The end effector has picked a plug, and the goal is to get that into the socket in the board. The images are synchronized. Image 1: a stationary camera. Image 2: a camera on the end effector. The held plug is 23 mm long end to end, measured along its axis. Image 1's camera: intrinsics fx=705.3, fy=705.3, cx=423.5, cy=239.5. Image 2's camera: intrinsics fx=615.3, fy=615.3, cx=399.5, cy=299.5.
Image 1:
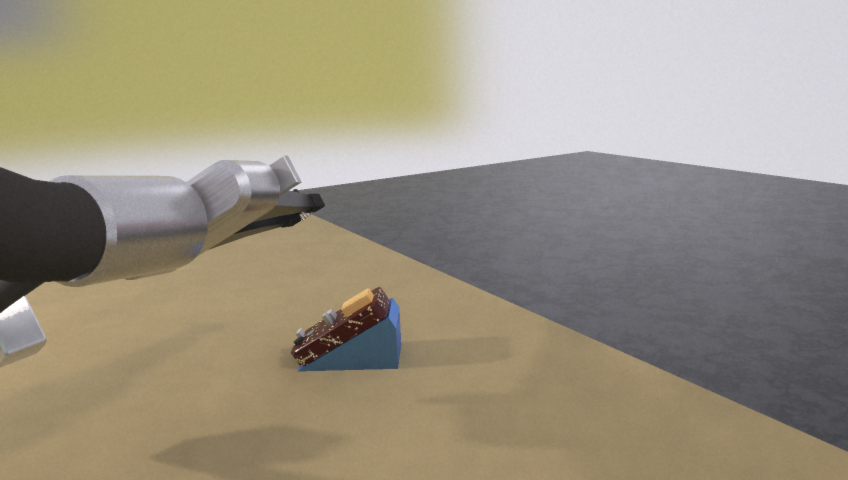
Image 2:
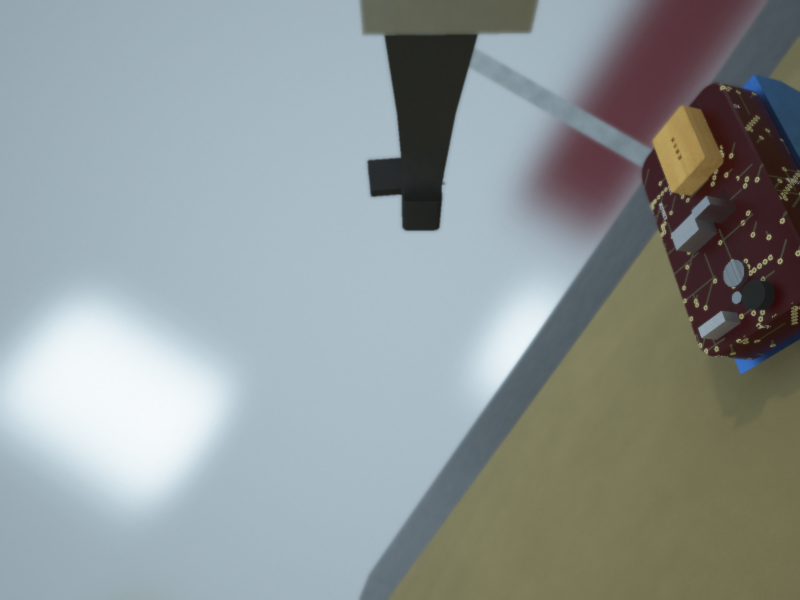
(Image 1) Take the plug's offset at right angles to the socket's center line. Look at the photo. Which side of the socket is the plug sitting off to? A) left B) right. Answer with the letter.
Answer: B
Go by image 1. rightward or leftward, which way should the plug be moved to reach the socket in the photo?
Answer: leftward
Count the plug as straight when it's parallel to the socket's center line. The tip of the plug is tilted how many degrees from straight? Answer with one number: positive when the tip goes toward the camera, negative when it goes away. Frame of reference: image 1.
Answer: +16°
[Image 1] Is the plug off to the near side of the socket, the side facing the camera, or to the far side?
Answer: far
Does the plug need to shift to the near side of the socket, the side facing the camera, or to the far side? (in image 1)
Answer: near
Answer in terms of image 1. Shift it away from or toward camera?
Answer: Toward
